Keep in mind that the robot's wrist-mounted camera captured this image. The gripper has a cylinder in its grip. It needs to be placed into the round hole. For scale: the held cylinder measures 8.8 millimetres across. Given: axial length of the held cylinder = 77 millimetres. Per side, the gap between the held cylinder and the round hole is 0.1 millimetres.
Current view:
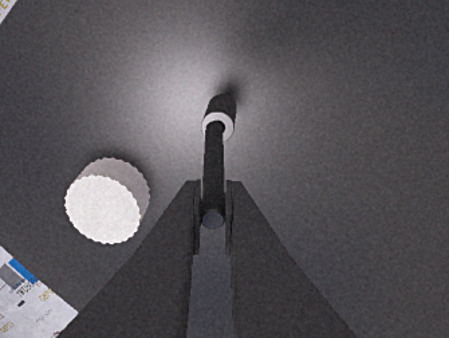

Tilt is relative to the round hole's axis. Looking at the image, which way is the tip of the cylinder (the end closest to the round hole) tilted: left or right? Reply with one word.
left

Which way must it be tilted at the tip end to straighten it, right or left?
right

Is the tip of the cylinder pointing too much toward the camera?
Yes

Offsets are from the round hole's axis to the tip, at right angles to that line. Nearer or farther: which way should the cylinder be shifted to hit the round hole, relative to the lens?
Farther
